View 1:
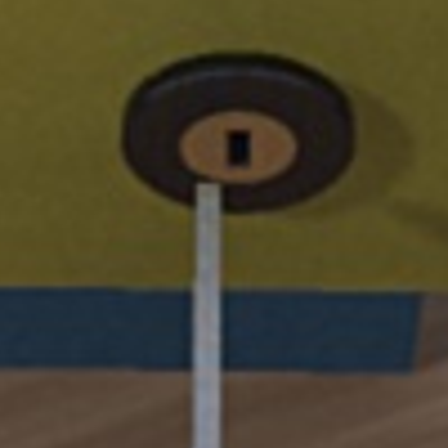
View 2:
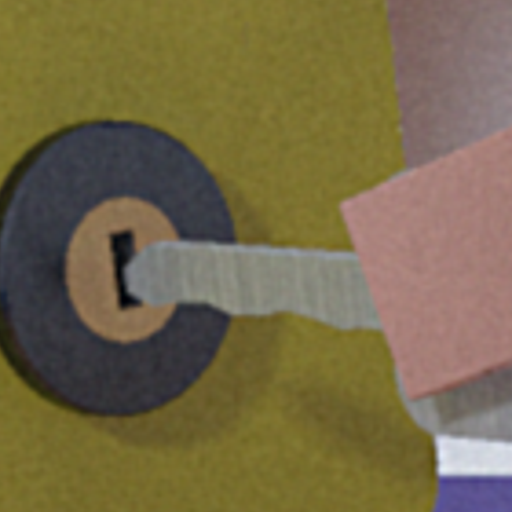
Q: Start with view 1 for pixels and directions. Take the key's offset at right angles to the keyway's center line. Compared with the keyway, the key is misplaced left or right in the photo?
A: Left
